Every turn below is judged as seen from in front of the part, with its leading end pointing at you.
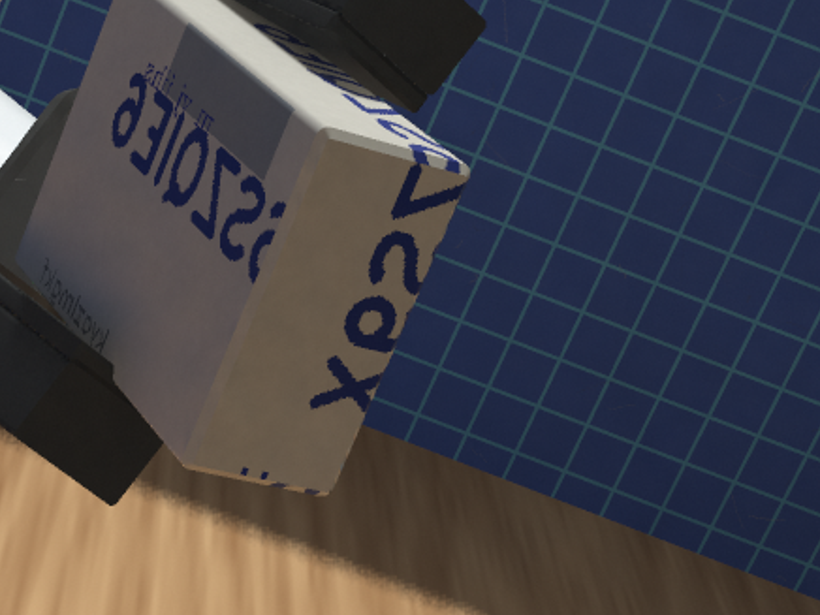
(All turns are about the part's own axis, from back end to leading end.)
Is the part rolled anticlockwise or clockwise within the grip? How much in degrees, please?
22.2° anticlockwise
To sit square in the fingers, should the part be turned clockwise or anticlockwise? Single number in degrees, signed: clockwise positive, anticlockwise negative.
22.2
